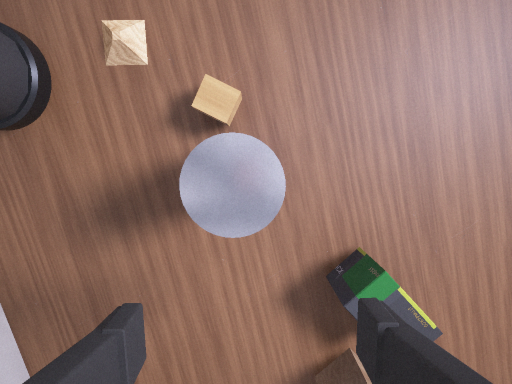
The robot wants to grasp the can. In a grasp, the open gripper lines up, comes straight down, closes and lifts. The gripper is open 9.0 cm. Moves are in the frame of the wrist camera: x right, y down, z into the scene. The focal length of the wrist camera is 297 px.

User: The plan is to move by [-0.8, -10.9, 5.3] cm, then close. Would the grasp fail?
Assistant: Yes

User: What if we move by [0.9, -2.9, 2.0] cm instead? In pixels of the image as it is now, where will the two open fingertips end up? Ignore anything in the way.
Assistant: [178, 252] and [360, 249]

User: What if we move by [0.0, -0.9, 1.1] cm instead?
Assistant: [155, 300] and [349, 295]

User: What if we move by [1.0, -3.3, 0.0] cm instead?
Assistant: [168, 253] and [379, 249]

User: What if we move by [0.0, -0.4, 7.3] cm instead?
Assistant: [186, 274] and [319, 271]

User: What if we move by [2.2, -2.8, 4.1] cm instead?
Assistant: [211, 247] and [370, 244]

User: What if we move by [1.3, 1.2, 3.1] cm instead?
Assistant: [190, 327] and [360, 323]

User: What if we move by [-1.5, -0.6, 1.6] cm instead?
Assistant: [126, 303] and [314, 299]
